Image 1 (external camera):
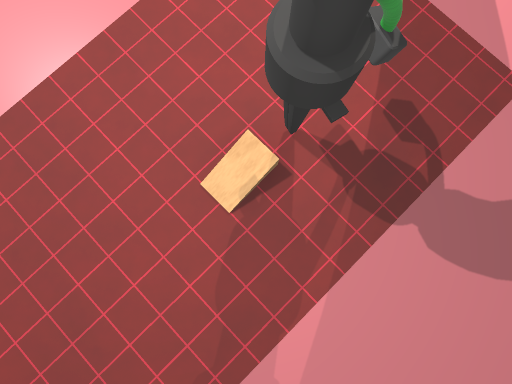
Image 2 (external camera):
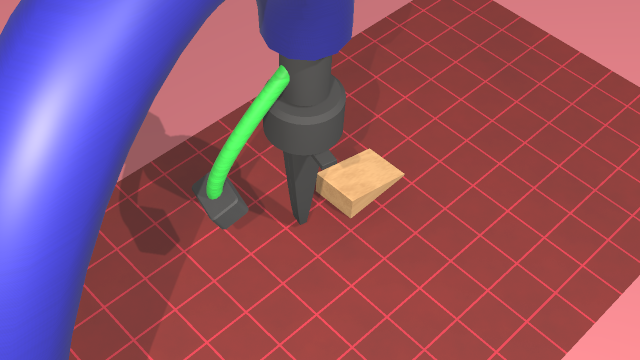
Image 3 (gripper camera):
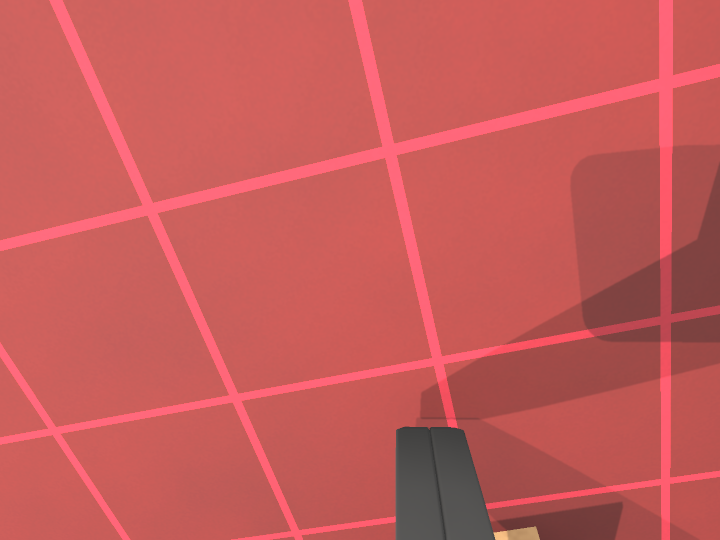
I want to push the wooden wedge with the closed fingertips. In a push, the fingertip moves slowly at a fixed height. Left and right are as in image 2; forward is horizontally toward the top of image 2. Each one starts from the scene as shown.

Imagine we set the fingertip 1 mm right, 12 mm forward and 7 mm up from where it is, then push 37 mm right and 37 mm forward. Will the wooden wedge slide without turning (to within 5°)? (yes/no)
no

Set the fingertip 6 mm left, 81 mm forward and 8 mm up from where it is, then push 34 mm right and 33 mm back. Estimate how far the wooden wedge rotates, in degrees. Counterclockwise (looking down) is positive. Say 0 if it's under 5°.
11

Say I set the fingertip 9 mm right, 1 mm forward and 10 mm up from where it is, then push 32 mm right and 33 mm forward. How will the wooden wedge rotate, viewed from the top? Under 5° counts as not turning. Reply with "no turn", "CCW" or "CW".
no turn

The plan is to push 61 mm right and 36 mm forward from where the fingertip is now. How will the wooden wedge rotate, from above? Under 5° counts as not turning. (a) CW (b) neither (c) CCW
c

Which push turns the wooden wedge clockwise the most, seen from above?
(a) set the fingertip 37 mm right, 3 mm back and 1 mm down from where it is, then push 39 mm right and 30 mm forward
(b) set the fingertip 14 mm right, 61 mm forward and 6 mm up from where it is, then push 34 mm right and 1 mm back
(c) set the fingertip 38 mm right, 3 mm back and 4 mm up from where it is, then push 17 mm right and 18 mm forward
(b)

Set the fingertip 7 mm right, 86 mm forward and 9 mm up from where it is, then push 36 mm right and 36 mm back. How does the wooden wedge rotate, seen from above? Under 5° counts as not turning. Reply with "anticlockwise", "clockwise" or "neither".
anticlockwise

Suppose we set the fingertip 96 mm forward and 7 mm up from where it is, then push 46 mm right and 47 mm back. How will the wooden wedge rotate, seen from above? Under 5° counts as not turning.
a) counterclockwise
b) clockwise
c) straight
a

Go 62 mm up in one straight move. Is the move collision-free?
Yes.

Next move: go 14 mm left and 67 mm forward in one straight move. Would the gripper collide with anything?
No.

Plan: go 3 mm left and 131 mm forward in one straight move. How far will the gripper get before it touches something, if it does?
All the way
